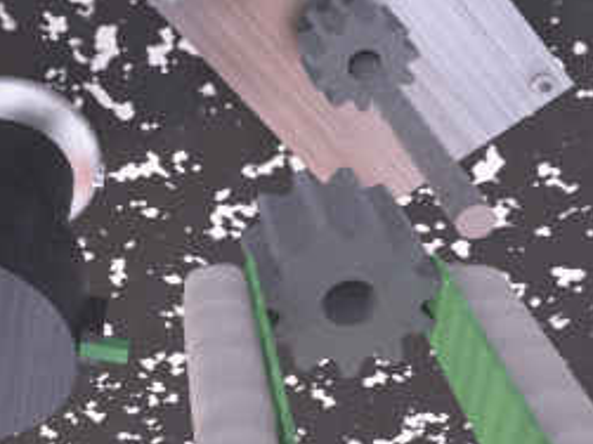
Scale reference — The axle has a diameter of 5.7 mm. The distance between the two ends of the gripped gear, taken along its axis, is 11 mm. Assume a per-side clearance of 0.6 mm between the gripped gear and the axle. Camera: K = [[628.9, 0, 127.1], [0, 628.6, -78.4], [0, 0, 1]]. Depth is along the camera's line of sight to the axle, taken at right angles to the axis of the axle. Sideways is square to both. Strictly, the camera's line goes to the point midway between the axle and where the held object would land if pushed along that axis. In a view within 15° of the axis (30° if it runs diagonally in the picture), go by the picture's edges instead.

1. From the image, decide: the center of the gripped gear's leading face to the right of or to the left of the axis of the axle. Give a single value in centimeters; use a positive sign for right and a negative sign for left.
-1.96
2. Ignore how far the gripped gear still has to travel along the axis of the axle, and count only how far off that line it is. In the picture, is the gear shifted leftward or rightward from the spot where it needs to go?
It's shifted leftward.
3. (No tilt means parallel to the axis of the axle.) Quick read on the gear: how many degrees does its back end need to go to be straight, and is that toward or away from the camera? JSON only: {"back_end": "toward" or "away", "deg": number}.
{"back_end": "away", "deg": 2}
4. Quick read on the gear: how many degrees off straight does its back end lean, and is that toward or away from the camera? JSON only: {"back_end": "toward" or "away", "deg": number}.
{"back_end": "toward", "deg": 2}
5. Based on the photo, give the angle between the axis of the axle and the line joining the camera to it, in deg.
49
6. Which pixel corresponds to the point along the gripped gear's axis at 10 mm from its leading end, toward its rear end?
(347, 297)
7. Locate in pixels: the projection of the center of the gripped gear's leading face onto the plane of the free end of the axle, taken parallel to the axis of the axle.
(318, 228)
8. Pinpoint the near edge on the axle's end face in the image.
(469, 207)
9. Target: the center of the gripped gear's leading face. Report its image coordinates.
(322, 237)
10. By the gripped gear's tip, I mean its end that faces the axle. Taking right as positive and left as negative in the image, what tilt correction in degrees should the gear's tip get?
2°
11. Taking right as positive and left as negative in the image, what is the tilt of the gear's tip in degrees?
-2°
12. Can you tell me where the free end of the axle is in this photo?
(476, 221)
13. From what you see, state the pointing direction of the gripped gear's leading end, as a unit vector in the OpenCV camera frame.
[-0.01, -0.24, 0.97]
